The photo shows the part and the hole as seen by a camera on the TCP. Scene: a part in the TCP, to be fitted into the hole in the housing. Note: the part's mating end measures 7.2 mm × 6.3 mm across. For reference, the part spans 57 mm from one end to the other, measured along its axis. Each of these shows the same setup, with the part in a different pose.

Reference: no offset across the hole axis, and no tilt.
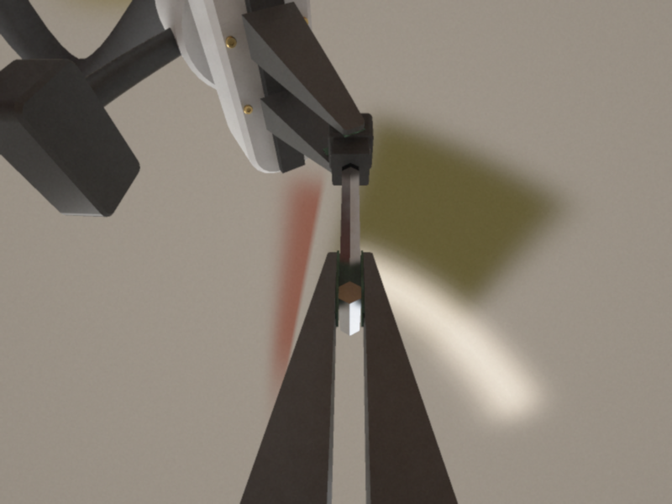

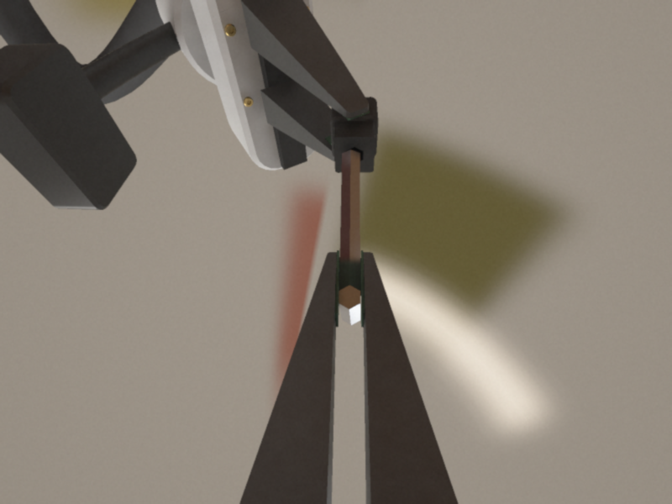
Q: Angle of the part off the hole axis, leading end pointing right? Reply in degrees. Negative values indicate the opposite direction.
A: 0
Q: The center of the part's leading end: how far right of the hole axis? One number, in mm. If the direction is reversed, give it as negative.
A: -1.2
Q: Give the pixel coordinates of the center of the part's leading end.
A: (350,155)
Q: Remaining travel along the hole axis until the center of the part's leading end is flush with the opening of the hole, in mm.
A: 1.5 mm
